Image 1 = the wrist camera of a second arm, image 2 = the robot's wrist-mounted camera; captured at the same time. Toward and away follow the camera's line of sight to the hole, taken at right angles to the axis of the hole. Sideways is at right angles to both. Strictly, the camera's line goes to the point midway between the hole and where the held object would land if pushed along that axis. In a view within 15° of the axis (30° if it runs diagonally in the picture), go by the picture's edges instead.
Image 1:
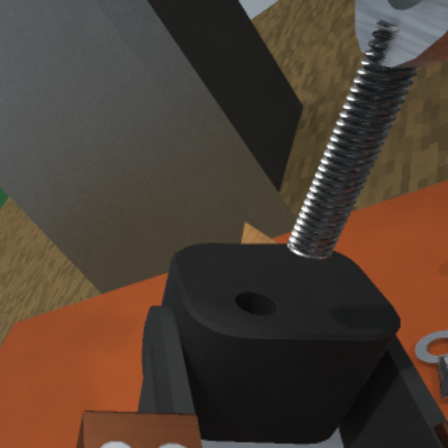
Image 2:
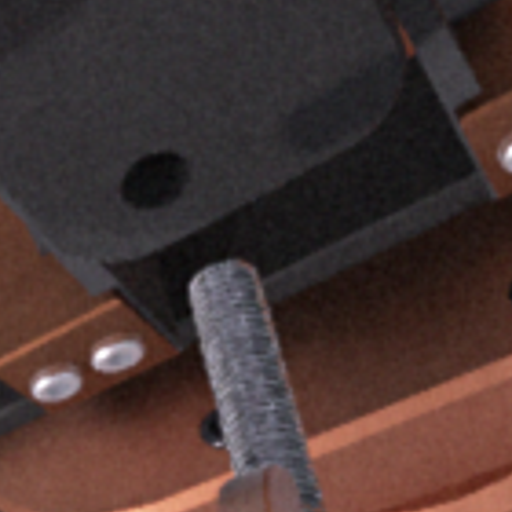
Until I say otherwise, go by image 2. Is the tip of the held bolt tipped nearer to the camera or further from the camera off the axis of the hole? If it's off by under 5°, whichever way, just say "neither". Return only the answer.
neither

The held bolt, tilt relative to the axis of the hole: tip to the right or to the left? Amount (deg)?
1° left

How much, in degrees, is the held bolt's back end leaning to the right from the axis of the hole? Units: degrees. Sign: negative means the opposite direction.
1

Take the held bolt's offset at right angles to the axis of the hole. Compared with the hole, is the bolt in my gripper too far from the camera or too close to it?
It's too far from the camera.
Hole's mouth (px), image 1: (256, 302)
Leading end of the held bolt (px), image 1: (308, 249)
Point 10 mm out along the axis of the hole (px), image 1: (275, 251)
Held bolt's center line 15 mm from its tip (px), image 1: (354, 145)
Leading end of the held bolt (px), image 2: (223, 284)
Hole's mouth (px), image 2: (156, 181)
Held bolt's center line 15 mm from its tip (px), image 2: (256, 407)
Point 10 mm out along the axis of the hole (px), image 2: (172, 252)
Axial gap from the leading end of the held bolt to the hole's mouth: 13 mm
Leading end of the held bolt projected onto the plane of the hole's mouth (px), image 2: (200, 193)
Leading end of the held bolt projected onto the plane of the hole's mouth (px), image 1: (280, 317)
